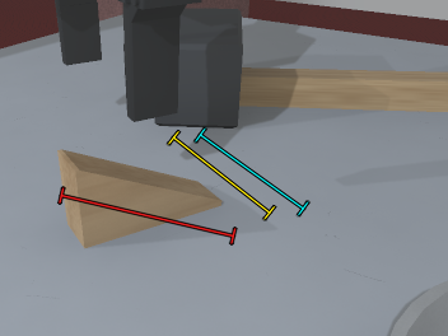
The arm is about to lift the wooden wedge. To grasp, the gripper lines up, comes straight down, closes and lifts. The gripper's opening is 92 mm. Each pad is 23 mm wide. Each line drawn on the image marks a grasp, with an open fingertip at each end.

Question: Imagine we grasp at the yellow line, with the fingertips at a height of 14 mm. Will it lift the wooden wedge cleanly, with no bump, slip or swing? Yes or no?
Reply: No
